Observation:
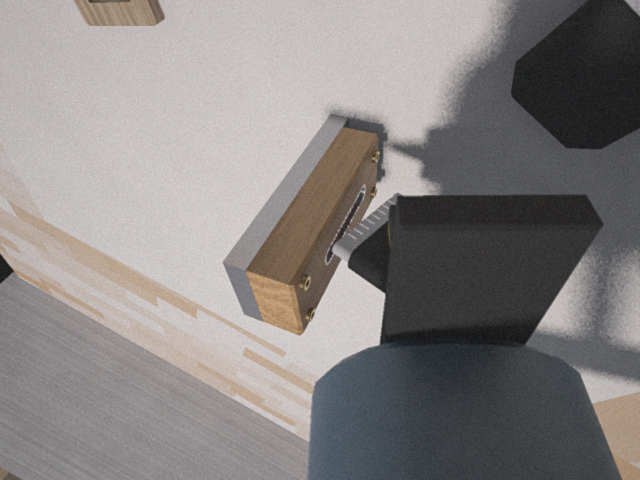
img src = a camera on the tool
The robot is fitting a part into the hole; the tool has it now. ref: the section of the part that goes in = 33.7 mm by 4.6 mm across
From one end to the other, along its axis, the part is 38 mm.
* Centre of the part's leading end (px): x=367, y=221
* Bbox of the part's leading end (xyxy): [332, 192, 397, 252]
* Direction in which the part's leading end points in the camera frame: [-0.72, -0.50, 0.48]
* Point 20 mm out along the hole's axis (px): x=404, y=238
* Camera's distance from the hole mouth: 14.0 cm
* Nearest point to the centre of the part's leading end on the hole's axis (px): x=367, y=228
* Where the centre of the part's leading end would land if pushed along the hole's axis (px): x=346, y=215
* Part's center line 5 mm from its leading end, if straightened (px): x=381, y=225

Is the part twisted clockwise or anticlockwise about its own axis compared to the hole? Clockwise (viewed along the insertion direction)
Clockwise

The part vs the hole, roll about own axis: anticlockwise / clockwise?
Clockwise

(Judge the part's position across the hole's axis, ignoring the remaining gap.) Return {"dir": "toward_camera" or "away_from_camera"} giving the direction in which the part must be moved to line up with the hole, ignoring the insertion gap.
{"dir": "away_from_camera"}

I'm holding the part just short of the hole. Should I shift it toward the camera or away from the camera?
I should shift it away from the camera.

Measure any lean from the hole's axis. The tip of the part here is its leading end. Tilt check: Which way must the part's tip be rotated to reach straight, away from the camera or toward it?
The tip must be rotated 13° toward the camera.

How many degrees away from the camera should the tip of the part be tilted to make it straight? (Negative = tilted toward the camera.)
-13°

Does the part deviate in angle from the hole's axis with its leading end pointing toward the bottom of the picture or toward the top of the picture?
Up

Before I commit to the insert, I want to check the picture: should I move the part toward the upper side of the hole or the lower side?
Move it toward the lower side in the picture.

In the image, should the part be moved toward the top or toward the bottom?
Bottom
